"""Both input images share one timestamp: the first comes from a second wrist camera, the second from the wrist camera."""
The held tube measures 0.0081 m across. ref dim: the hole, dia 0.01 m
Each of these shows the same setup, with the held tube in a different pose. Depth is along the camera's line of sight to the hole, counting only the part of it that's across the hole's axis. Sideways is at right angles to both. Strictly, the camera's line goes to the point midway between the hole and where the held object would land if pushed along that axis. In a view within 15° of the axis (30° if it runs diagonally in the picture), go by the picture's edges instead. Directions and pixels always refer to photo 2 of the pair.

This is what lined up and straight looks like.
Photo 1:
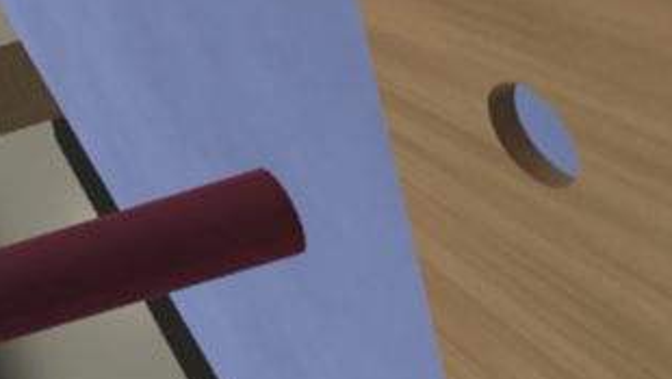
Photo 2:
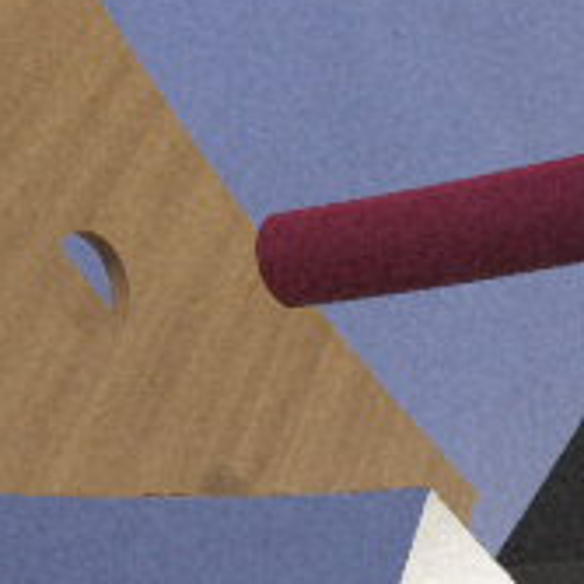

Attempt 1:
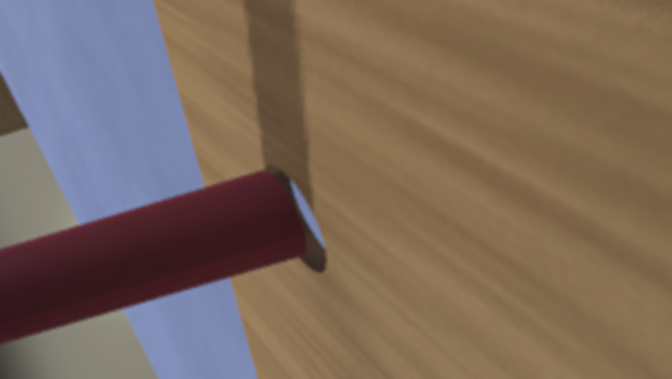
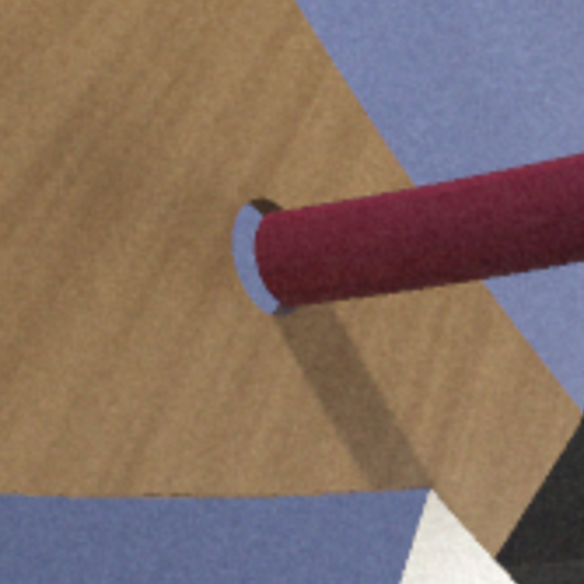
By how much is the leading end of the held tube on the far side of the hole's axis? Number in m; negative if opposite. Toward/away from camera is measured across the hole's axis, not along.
0.001
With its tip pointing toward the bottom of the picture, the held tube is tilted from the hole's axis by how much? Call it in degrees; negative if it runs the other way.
0

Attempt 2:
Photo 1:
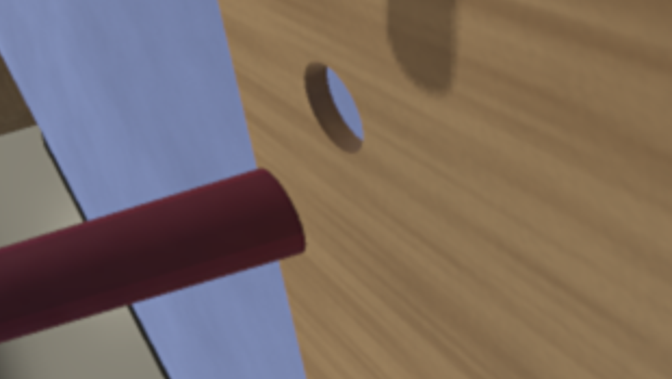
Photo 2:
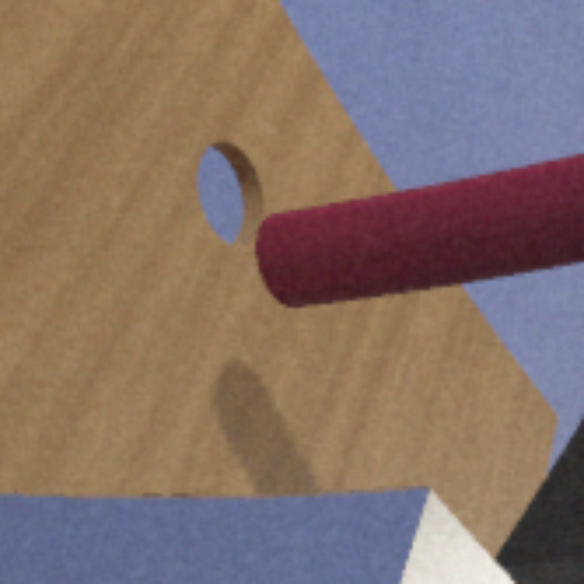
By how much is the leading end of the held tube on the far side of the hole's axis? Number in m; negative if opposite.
-0.011
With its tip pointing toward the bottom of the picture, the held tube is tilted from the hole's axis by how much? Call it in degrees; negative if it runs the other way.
1
